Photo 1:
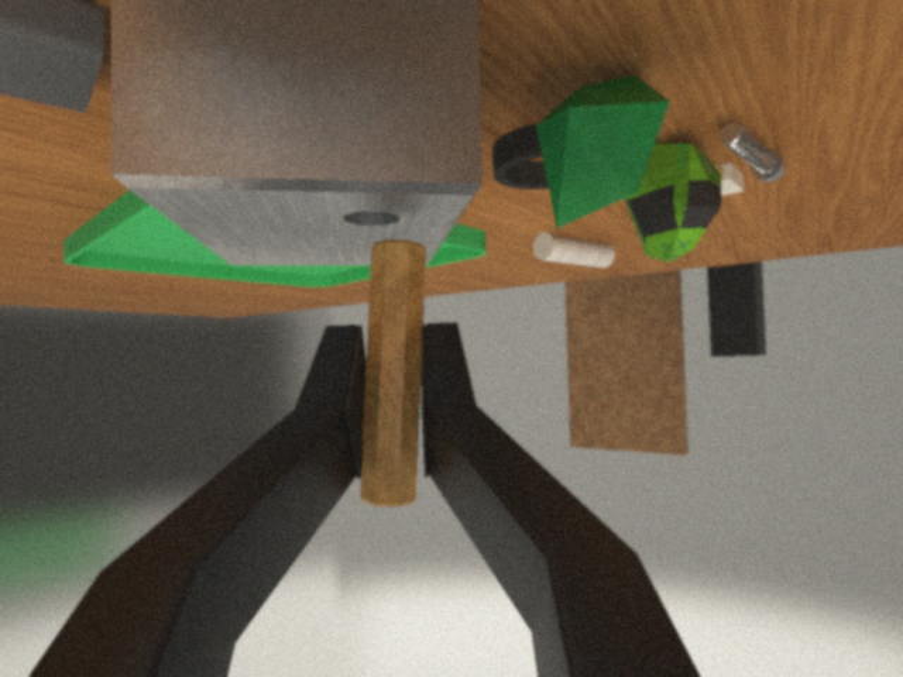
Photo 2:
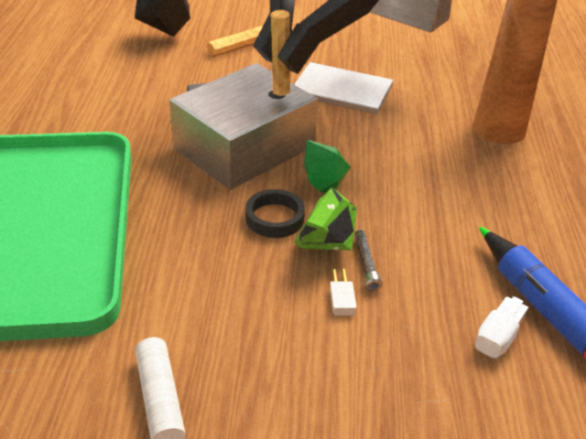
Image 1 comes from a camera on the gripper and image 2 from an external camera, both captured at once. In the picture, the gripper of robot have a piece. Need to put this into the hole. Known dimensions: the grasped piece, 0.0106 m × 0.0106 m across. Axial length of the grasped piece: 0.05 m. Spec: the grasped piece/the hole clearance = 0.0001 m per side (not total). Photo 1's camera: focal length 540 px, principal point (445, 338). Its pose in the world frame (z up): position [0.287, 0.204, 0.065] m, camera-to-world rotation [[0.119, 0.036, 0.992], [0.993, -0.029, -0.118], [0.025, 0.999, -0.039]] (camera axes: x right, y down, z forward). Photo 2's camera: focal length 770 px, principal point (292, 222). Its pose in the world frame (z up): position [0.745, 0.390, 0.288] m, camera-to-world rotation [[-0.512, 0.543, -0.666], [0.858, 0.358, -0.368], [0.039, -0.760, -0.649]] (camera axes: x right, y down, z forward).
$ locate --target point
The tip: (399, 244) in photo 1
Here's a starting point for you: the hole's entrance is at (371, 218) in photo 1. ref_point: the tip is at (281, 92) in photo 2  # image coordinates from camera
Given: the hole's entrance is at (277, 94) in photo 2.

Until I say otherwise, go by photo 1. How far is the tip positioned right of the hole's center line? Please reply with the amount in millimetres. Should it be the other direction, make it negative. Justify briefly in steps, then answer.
Tip at (399, 244), hole at (371, 218)
Gap along the axis ≈ 4.7 mm
Pushed straight in, it lands at (399, 221)
Its miss has a component of 27.3 px right
Scale that way ≈ 5.08 px/mm
Offset = 27.3 / 5.08 = 5.4 mm
So: 5.4
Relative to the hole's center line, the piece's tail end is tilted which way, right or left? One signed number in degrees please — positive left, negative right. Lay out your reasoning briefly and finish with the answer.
Tip at (399, 244)
50 mm back along its center line: (388, 498)
If it were straight, that would be at (405, 497)
The difference has a component of 16.3 px left
At about 5.14 px/mm, that's 16.3 / 5.14 = 3.2 mm
Its tail end leans asin(3.2 / 50) = 4° that way, so its tip points right
So: 4
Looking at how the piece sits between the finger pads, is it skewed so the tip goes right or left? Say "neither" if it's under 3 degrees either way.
right
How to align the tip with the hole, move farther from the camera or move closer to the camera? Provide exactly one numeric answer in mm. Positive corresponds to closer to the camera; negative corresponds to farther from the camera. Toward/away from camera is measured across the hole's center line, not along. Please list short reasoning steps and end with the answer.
Photo 1: tip at (399, 244), hole at (371, 218)
Photo 2: tip at (281, 92), hole at (277, 94)
Let g be the gap along the axis, d the offset away from photo 1's camera, and s the offset to the right in photo 1
s ≈ 5.4 mm
In photo 1 it looks 5.0 mm out along the axis: 0.97 g + 0.25 d - 0.01 s = 5.0
In photo 2 it looks 2.6 mm across the axis (right is positive): -0.69 d + 0.72 s = 2.6
Solving: g = 4.7 mm, d = 1.9 mm
So: 1.9
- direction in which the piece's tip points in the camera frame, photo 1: [0.04, -1.00, 0.05]
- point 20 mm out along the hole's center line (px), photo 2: (278, 65)
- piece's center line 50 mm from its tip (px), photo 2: (280, 14)
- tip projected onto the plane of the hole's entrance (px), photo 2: (281, 98)
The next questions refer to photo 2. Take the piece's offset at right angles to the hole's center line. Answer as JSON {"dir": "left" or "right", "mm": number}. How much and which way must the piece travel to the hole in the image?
{"dir": "left", "mm": 2.6}
